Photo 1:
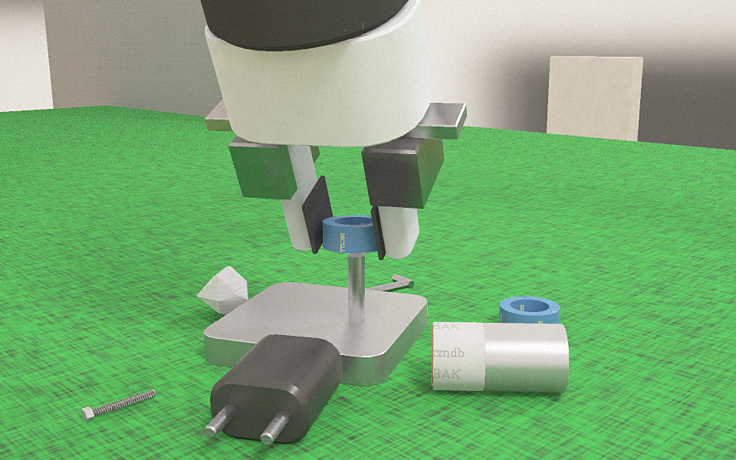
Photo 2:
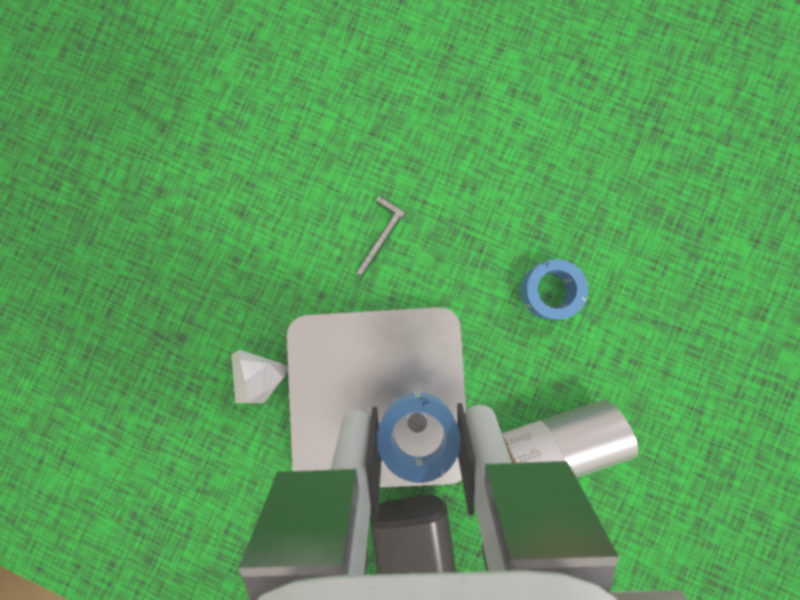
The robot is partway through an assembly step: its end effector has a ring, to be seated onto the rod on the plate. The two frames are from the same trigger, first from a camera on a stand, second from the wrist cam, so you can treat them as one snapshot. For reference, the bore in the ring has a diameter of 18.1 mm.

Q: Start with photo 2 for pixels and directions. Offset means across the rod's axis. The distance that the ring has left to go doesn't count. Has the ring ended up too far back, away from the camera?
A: Yes
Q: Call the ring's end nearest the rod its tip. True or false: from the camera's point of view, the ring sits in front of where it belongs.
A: False
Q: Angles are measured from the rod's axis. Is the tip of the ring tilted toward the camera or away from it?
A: away
